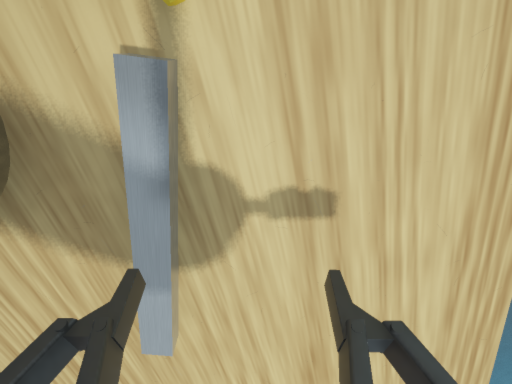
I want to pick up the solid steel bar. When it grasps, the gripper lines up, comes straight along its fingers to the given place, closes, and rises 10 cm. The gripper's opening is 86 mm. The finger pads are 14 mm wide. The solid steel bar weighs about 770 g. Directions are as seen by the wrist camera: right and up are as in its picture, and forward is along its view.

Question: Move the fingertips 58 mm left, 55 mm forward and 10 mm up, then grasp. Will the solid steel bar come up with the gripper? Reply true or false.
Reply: true
